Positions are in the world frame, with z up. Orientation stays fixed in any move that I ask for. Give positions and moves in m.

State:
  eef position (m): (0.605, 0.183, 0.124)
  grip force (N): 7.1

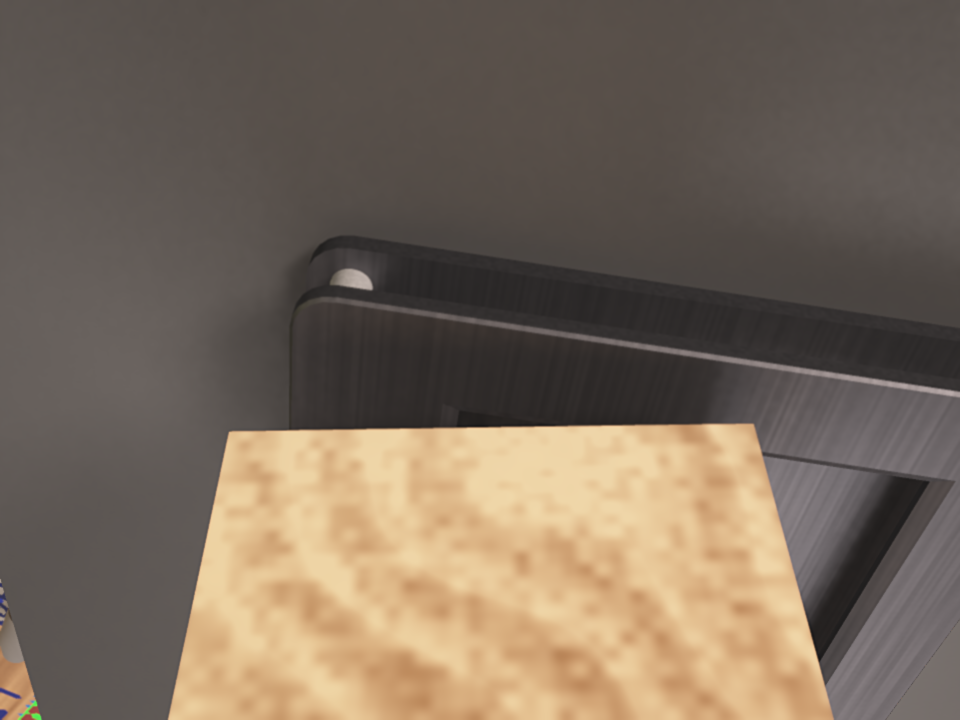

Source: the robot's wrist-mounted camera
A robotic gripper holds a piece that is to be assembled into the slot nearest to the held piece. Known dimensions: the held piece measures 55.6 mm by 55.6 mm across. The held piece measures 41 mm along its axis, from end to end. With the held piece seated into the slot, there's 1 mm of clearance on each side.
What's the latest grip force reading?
7.1 N
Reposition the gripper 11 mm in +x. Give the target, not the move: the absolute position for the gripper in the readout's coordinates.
(0.616, 0.183, 0.124)
